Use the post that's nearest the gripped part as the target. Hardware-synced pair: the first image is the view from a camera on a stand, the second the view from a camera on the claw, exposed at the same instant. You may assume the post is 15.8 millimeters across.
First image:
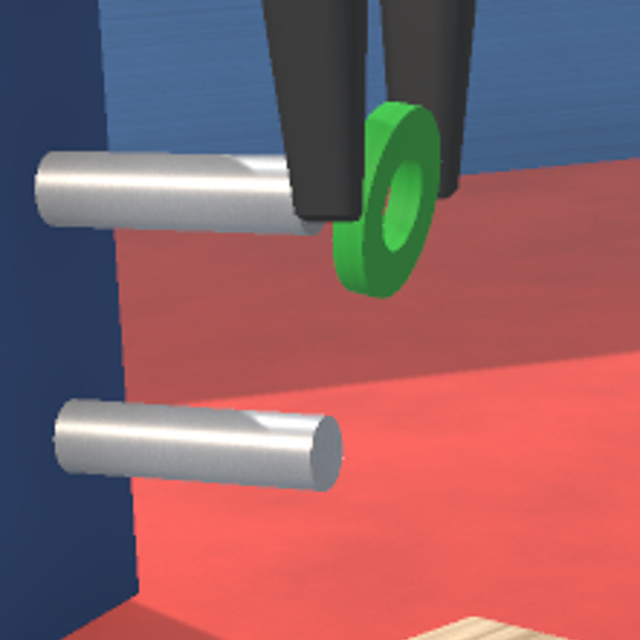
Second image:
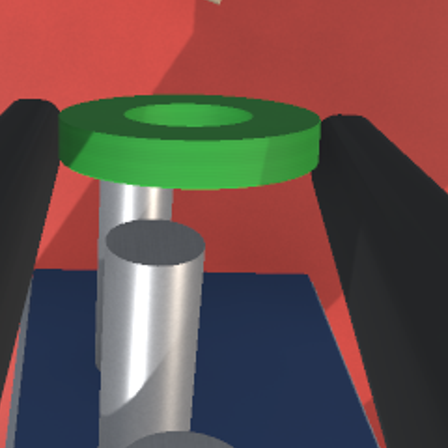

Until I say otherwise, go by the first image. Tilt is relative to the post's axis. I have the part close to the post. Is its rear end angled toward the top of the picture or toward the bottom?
Bottom

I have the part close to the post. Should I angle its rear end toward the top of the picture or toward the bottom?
Top

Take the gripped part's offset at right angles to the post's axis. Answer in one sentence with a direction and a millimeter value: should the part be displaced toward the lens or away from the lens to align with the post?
It should be displaced 4.1 mm away from the lens.

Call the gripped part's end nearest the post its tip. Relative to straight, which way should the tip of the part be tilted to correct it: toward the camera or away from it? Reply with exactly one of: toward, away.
away

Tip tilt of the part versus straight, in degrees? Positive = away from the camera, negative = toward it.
-3°

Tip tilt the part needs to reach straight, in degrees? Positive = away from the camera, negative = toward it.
+3°
